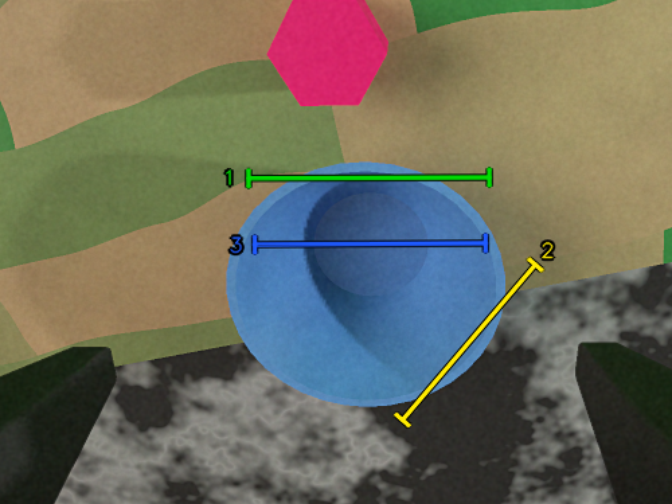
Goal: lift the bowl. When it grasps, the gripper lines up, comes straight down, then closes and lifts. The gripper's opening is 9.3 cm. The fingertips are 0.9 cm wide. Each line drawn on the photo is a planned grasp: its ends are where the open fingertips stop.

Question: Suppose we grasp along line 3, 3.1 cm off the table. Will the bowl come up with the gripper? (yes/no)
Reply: no
